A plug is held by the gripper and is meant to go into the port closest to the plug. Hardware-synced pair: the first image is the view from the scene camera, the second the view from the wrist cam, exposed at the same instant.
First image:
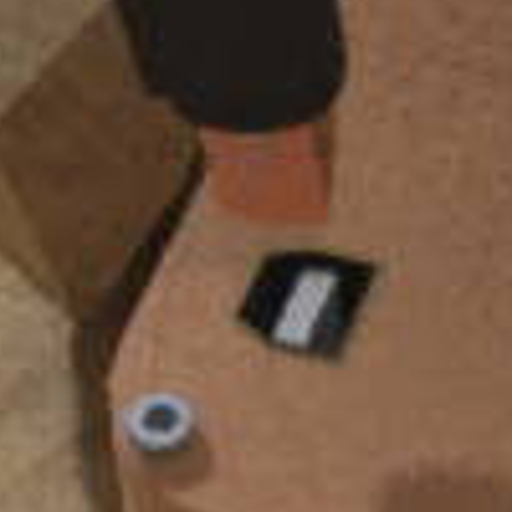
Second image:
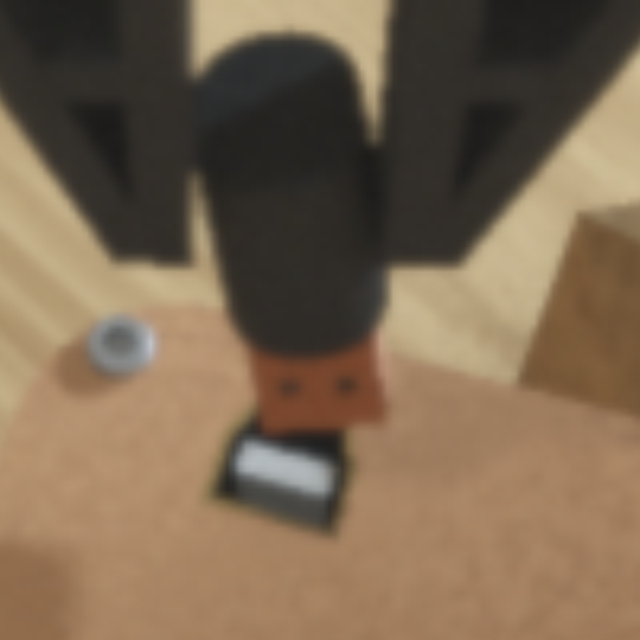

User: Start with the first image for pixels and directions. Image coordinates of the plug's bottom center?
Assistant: (278, 177)
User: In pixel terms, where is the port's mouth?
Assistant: (304, 298)
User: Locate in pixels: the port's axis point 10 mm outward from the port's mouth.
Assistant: (295, 201)
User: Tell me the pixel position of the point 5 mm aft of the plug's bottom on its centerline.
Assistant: (269, 134)
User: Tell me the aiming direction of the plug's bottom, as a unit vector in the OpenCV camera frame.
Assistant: [0.09, 0.58, 0.81]
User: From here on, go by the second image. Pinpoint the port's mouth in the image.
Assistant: (286, 463)
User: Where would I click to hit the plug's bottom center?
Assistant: (325, 380)
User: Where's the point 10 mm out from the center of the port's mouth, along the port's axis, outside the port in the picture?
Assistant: (291, 397)
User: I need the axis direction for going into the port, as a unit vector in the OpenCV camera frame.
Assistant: [0.02, 0.49, 0.87]
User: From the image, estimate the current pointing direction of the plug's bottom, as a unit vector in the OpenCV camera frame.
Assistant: [0.15, 0.53, 0.84]
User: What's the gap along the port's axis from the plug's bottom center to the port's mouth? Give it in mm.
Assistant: 10 mm
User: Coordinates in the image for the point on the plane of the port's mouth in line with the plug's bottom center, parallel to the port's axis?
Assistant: (319, 446)
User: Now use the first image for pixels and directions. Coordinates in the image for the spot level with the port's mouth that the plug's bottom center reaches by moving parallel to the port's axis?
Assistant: (286, 272)
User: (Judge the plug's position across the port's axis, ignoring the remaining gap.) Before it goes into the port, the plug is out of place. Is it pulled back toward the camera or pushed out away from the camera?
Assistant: Pushed out
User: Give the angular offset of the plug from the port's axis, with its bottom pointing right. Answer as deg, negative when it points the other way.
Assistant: 4
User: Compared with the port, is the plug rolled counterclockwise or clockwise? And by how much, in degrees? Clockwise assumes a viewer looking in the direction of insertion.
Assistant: 16° counterclockwise
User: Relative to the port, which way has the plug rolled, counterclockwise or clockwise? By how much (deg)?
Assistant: 16° counterclockwise
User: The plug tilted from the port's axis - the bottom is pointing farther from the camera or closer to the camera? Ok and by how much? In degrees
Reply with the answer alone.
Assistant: 7° farther
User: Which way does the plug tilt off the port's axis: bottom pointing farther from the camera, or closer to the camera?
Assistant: farther
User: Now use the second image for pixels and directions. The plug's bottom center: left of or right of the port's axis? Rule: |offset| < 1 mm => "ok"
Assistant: right
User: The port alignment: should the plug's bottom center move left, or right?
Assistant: left
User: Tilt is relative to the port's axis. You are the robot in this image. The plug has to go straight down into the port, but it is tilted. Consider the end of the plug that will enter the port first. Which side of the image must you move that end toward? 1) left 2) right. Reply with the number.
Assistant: 1
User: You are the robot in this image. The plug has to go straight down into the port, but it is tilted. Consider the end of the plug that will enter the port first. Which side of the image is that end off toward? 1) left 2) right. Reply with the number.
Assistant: 2
